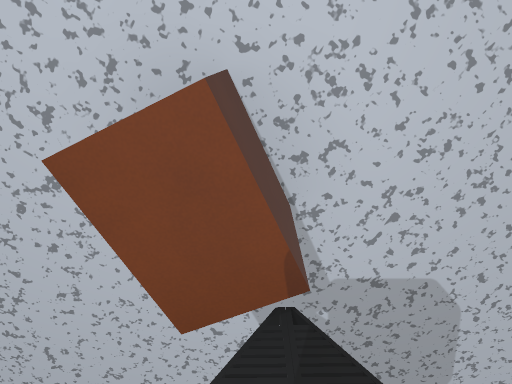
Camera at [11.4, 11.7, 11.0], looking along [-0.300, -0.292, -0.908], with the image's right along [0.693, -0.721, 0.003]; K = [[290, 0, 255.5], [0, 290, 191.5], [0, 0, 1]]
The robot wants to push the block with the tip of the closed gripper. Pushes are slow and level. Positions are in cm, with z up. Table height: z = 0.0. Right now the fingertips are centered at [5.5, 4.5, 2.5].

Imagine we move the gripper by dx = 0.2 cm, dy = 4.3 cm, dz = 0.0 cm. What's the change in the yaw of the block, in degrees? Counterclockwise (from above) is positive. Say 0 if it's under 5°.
-24

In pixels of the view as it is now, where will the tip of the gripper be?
[206, 250]

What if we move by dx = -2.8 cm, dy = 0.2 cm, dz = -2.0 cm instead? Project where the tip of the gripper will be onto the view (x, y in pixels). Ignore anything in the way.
[237, 311]

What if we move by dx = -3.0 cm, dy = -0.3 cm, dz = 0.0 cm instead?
[238, 355]

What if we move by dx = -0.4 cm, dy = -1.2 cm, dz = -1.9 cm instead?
[292, 299]
